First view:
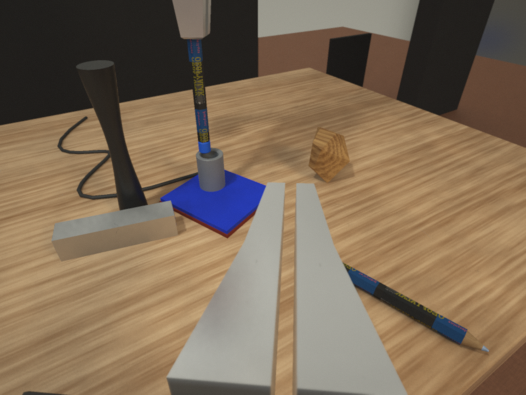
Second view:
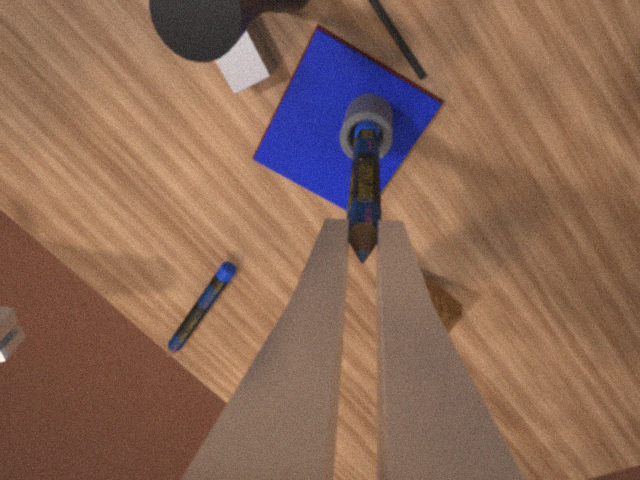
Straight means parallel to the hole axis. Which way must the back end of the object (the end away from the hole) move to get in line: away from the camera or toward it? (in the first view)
Toward it
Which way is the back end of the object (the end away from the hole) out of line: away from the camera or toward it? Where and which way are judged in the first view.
Away from the camera
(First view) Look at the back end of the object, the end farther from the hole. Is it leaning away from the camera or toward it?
Away
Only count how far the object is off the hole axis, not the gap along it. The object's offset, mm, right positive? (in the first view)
-4 mm
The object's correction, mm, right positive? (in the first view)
4 mm
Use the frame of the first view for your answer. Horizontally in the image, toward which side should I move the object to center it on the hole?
The right.
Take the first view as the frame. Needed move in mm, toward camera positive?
1 mm
